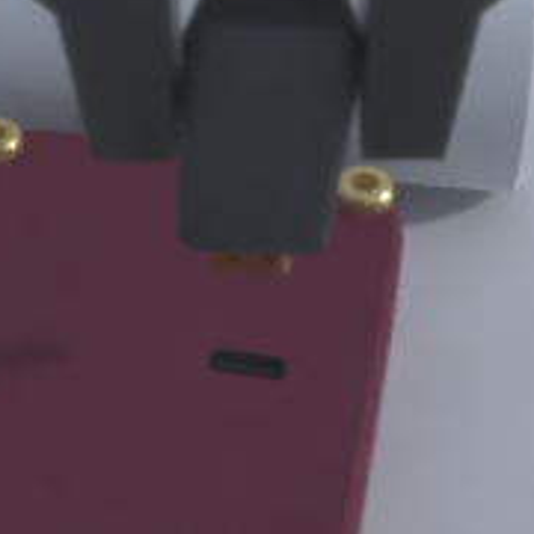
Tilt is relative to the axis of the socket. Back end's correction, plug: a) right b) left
b

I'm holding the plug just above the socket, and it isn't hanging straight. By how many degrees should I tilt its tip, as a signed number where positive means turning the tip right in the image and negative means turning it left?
3°

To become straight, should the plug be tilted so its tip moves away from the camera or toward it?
It should be tilted so its tip moves toward the camera.

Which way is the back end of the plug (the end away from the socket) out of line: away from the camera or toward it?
Toward it

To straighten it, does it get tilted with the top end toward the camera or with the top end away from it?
Top away

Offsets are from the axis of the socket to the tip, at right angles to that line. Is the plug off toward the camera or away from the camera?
away from the camera

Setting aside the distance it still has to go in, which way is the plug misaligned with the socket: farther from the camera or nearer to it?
Farther

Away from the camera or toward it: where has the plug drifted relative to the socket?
Away from it

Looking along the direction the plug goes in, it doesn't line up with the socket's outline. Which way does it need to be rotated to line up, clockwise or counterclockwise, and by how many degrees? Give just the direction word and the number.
clockwise 10
